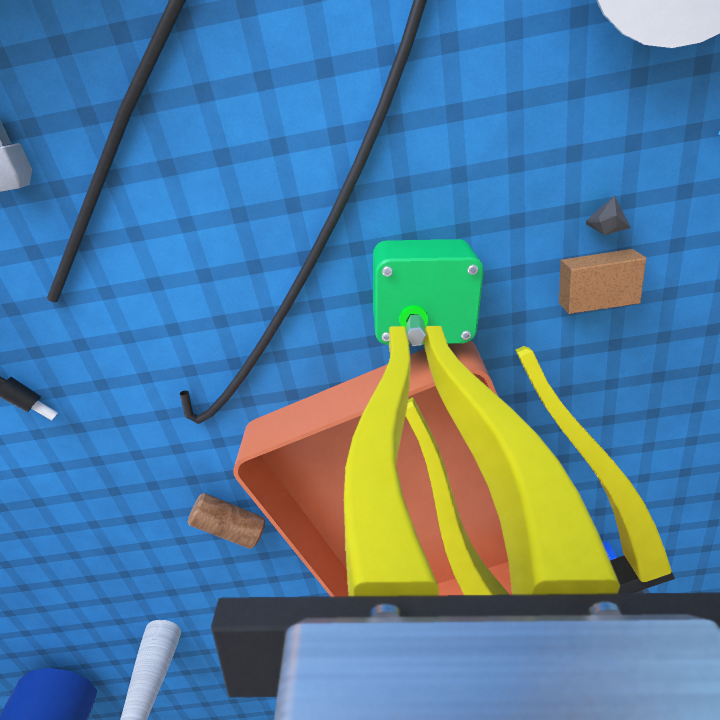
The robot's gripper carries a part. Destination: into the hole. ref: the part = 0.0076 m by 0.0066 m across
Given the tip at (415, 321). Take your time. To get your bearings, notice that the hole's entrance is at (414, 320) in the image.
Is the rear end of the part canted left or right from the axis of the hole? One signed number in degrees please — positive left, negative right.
2
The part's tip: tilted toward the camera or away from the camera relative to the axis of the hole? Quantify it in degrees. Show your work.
If it were straight, the part would be seen about 26° from end-on
It's seen about 9° from end-on
Its rear end leans 26 - 9 = 17° toward the camera, so its tip points away from the camera
Final answer: Away, 17°
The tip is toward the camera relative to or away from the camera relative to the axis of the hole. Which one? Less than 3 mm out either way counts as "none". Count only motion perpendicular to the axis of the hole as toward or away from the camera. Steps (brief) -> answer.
Tip at (415, 321), hole at (414, 320)
Gap along the axis ≈ 20.8 mm
Pushed straight in, it lands at (410, 302)
Its miss has a component of 18.0 px toward the camera
Scale that way ≈ 1.91 px/mm
Offset = 18.0 / 1.91 = 9.4 mm
Final answer: Toward
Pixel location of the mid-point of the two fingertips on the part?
(414, 335)
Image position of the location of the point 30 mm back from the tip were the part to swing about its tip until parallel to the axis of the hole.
(424, 355)
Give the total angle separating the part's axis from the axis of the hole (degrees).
18°
